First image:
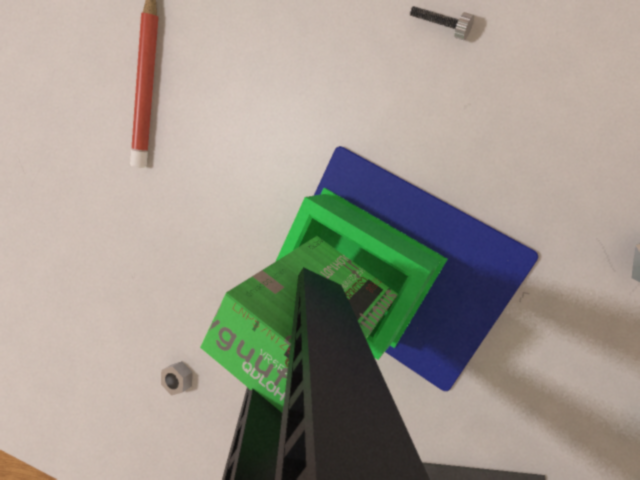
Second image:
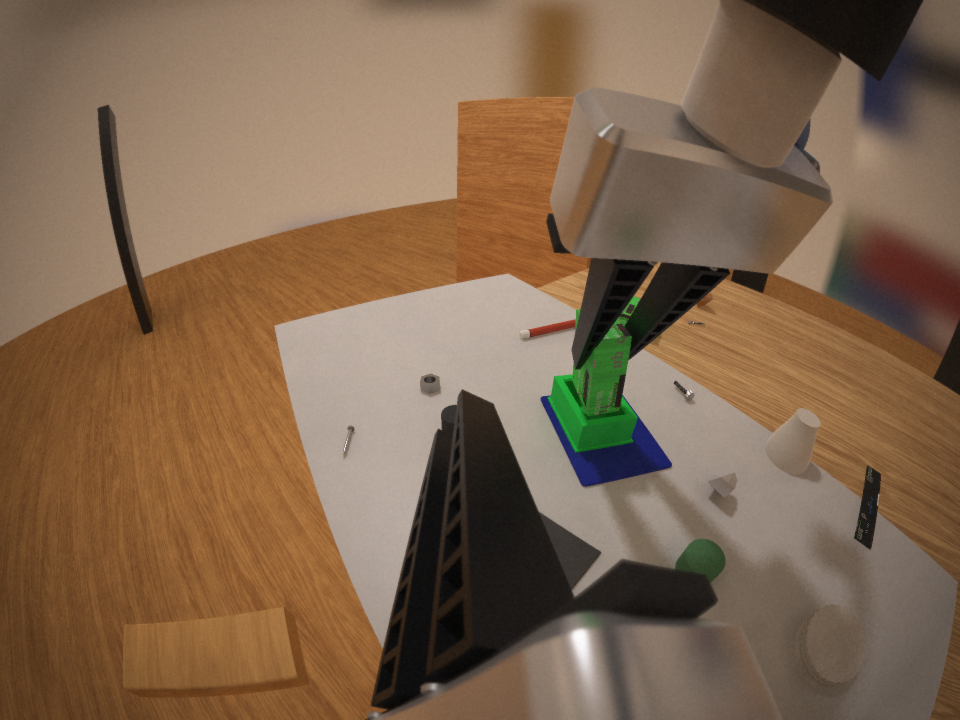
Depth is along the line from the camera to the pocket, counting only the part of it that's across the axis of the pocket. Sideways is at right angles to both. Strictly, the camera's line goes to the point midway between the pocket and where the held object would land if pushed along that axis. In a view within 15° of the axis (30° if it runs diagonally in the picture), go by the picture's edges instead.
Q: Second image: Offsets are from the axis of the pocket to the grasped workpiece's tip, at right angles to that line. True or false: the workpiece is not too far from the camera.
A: True

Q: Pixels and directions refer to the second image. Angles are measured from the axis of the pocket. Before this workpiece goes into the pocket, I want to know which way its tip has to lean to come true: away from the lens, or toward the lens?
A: Toward the lens

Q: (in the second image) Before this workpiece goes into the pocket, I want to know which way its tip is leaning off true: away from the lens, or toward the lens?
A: Away from the lens

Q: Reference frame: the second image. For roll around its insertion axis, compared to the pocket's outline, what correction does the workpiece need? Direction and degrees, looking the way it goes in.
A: Counterclockwise 5.3°

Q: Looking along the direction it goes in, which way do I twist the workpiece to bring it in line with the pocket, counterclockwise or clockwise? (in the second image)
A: Twist it 5.3° counterclockwise.

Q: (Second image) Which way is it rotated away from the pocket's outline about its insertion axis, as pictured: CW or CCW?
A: CW

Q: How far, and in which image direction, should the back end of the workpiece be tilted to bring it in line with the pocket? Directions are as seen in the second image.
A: 4.8° to the right
